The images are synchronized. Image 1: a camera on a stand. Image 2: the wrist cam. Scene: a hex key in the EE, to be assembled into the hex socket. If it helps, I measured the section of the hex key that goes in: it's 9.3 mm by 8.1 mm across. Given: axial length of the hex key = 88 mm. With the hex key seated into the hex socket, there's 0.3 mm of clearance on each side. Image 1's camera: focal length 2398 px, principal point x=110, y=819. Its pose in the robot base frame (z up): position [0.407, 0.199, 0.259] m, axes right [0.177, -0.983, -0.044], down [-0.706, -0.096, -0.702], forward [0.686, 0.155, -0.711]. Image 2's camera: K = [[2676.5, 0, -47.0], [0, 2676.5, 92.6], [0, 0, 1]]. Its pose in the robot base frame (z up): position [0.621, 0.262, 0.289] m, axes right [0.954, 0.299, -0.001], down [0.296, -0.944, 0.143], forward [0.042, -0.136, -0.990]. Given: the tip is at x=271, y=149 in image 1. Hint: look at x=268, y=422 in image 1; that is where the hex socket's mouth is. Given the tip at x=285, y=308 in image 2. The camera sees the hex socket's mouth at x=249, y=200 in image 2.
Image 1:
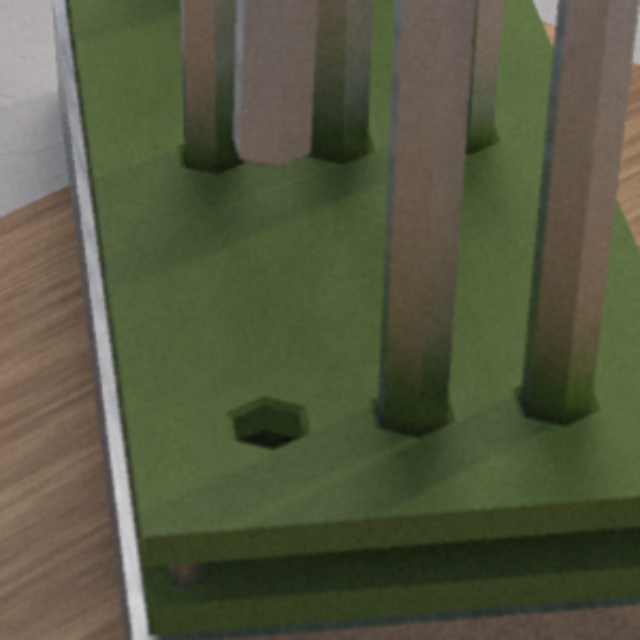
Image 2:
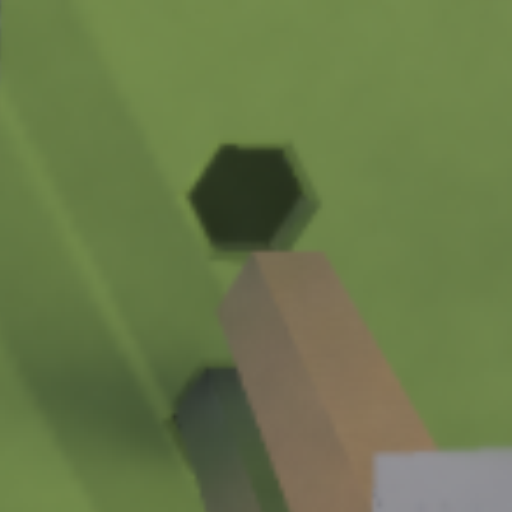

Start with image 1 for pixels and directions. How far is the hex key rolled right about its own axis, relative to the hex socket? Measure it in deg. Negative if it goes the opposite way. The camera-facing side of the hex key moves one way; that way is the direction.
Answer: 2.9
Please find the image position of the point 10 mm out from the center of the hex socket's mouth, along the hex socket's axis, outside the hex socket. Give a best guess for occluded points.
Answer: x=268, y=356
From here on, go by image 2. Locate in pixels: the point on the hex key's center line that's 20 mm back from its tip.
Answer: x=326, y=394
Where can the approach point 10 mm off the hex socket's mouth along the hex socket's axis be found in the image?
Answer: x=263, y=224
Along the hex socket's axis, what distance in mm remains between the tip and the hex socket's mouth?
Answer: 39.6 mm
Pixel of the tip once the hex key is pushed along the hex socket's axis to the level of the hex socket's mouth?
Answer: x=225, y=199
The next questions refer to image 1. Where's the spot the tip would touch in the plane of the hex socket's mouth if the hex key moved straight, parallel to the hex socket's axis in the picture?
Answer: x=270, y=431
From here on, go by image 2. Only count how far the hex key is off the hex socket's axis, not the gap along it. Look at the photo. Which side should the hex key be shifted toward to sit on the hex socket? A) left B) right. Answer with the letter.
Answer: B
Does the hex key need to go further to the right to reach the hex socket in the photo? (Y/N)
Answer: Y
